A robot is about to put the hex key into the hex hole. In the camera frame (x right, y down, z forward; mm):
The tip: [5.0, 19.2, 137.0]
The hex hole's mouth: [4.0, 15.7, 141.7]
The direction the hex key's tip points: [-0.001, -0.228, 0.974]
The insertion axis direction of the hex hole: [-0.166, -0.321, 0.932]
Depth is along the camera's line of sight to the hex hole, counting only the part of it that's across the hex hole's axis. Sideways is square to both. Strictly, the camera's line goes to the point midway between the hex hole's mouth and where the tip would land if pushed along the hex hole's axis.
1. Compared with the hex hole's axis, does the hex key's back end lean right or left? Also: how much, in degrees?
Left, 6.5°

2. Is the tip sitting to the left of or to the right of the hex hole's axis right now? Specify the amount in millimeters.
Left, 0.7 mm

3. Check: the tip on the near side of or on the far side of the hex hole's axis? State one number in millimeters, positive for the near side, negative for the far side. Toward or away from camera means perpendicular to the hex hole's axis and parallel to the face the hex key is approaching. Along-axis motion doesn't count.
-1.7

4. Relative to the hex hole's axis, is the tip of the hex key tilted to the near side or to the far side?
Far side
